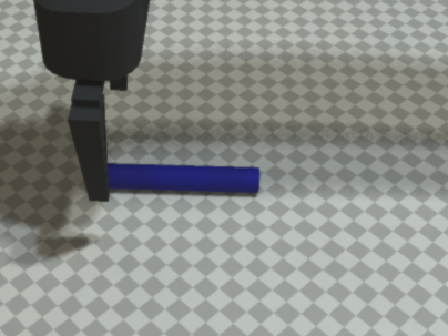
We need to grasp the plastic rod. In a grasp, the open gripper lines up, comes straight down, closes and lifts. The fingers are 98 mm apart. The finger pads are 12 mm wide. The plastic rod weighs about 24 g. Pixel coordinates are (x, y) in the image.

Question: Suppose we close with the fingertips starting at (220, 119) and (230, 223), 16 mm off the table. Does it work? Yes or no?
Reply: No
